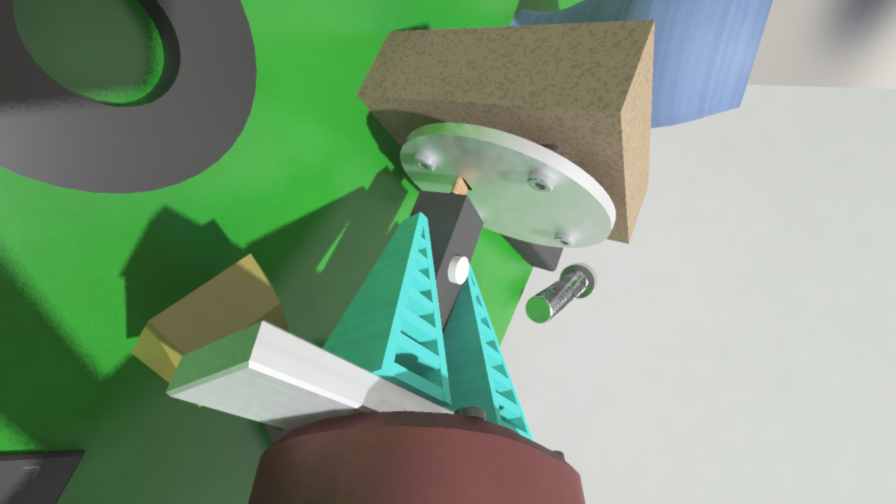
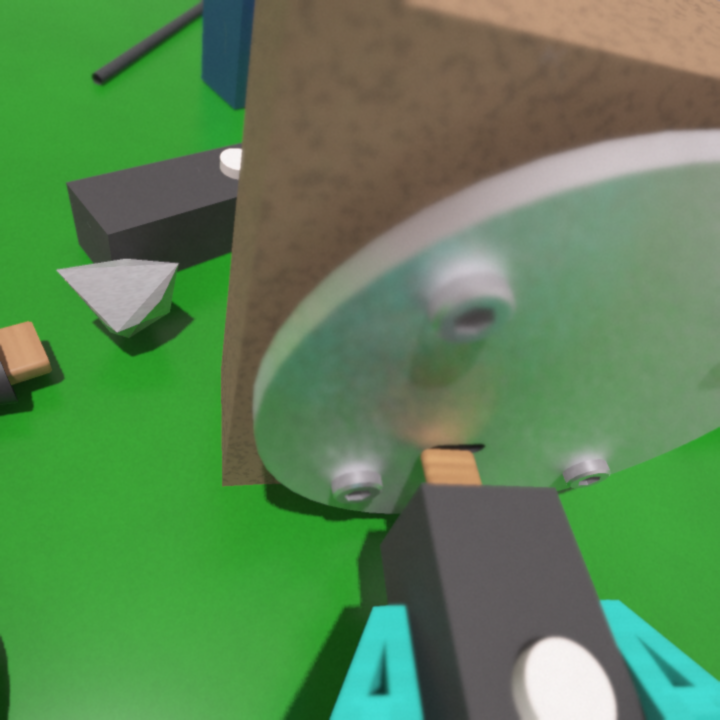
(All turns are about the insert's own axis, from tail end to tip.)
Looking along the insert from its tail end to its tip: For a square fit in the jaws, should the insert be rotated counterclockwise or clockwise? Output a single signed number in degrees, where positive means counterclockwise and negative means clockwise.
15
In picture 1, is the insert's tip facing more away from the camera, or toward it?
away
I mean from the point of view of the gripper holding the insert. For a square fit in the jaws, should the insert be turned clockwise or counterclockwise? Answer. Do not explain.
counterclockwise
